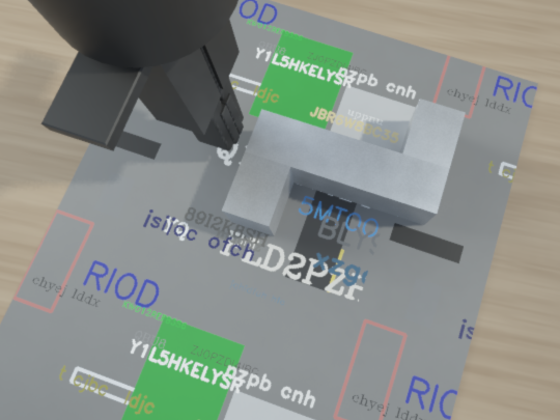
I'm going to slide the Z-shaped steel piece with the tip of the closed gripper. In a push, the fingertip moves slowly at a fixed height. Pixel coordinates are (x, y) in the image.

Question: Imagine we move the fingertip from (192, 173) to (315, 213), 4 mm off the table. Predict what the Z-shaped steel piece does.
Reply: It slides, and turns counterclockwise by about 20° (seen from above).
